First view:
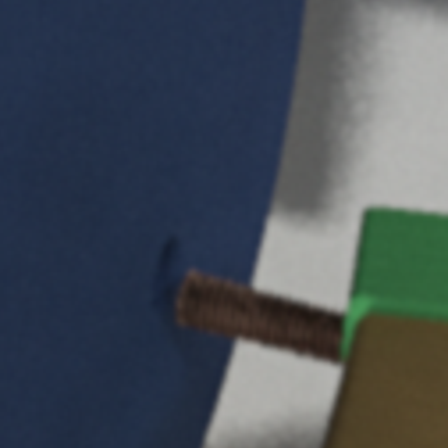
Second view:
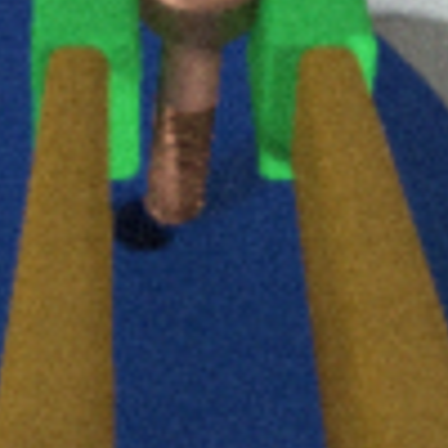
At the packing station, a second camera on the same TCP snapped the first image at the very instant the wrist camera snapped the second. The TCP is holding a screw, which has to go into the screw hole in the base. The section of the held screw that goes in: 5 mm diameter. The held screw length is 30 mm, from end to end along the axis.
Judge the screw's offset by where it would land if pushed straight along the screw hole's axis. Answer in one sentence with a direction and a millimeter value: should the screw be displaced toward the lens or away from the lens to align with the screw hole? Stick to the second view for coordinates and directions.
It should be displaced 1 mm toward the lens.
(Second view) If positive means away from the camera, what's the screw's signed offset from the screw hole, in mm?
+1 mm
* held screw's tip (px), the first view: (184, 297)
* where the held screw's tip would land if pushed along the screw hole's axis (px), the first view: (169, 293)
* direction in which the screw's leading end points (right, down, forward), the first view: [-0.97, -0.23, 0.10]
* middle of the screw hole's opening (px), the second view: (146, 220)
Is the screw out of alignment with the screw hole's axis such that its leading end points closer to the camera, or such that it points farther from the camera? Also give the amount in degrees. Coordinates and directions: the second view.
0 deg
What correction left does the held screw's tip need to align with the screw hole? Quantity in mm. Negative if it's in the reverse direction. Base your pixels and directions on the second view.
2
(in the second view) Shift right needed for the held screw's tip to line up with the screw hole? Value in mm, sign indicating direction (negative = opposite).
-2
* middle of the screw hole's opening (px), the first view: (166, 276)
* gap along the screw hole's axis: 1 mm
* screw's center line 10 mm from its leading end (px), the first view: (294, 326)
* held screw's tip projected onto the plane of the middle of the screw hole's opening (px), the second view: (174, 211)
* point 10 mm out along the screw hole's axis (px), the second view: (149, 148)
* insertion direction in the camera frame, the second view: [0.00, 0.71, 0.71]
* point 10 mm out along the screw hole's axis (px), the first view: (277, 302)
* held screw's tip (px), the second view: (174, 201)
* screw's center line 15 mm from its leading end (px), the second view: (186, 90)
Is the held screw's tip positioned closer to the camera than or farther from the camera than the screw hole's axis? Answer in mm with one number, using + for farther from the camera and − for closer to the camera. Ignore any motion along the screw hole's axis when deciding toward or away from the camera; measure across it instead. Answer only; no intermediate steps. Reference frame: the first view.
2
